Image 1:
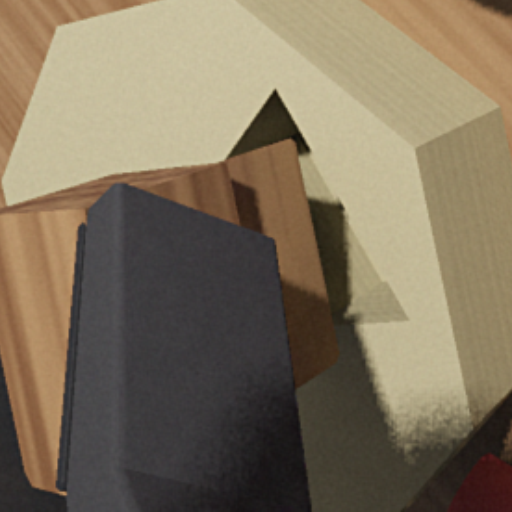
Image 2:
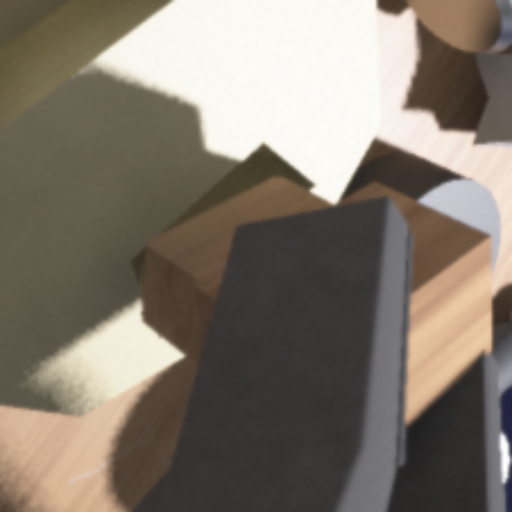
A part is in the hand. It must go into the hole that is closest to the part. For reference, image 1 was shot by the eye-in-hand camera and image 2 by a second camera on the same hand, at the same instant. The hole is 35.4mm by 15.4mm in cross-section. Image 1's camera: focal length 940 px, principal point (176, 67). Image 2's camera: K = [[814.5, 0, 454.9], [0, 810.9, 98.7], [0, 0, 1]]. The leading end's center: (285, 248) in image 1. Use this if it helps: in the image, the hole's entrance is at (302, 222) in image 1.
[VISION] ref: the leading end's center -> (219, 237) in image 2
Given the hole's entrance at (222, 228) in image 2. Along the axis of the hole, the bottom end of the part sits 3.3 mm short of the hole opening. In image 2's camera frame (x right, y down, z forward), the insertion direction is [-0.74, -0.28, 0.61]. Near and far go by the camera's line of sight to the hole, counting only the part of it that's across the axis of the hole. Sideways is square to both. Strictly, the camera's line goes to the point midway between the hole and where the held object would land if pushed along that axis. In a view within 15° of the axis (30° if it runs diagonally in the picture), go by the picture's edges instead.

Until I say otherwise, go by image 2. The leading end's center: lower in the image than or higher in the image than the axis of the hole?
lower
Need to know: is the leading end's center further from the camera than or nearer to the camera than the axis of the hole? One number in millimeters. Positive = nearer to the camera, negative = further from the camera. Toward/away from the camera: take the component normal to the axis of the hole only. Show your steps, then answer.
Image 2: leading end at (219, 237), hole at (222, 228)
Image 1: leading end at (285, 248), hole at (302, 222)
Let g be the gap along the axis, d the offset away from image 2's camera, and s the offset downward in image 2
s ≈ 1.3 mm
In image 2 it looks 0.3 mm out along the axis: 0.67 g + 0.74 d - 0.01 s = 0.3
In image 1 it looks 3.8 mm out along the axis: 0.64 g - 0.74 d - 0.22 s = 3.8
Solving: g = 3.4 mm, d = -2.6 mm
So: +2.6
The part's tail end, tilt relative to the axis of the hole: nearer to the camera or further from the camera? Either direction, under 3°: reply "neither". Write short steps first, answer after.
Leading end at (219, 237)
30 mm back along its center line: (352, 319)
If it were straight, that would be at (346, 324)
The difference has a component of 2.5 px further from the camera
At about 4.55 px/mm, that's 2.5 / 4.55 = 0.5 mm
Its tail end leans asin(0.5 / 30) = 1° that way, so its leading end points nearer to the camera
So: neither
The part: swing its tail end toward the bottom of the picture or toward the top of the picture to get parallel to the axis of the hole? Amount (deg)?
2° down
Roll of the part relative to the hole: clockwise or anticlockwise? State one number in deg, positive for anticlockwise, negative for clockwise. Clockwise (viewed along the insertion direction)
-21
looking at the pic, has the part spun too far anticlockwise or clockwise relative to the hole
clockwise
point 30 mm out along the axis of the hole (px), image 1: (155, 298)
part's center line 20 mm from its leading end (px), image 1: (188, 293)
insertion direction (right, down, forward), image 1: [0.67, -0.17, 0.73]
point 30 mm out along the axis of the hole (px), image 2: (345, 311)
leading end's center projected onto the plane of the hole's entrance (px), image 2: (207, 229)
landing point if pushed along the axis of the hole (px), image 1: (298, 240)
